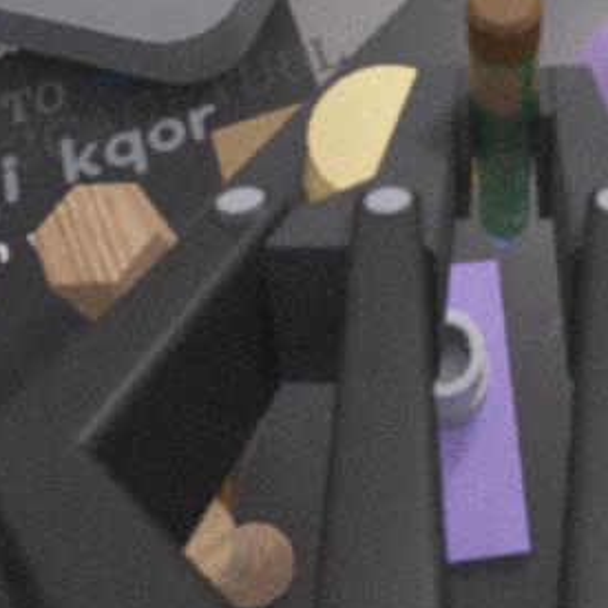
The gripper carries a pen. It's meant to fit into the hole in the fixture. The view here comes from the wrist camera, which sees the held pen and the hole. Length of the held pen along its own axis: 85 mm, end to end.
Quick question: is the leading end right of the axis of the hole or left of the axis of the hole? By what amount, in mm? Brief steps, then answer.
Leading end at (504,251), hole at (442,351)
Gap along the axis ≈ 84.0 mm
Pushed straight in, it lands at (491,357)
Its miss has a component of 49.2 px right
Scale that way ≈ 3.47 px/mm
Offset = 49.2 / 3.47 = 14.2 mm
Answer: 14.2 mm right
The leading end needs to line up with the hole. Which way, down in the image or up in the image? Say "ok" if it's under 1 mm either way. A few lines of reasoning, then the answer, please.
Leading end at (504,251), hole at (442,351)
Gap along the axis ≈ 84.0 mm
Pushed straight in, it lands at (491,357)
Its miss has a component of 5.6 px down in the image
Scale that way ≈ 3.61 px/mm
Offset = 5.6 / 3.61 = 1.6 mm
Answer: Up
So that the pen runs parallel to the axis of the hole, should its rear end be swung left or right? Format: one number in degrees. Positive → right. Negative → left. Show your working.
Leading end at (504,251)
50 mm back along its center line: (504,136)
If it were straight, that would be at (517,134)
The difference has a component of 13.4 px left
At about 6.43 px/mm, that's 13.4 / 6.43 = 2.1 mm
Its rear end leans asin(2.1 / 50) = 2° that way, so its leading end points right
Answer: 2
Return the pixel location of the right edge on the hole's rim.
(470,351)
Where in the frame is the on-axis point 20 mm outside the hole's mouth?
(441,331)
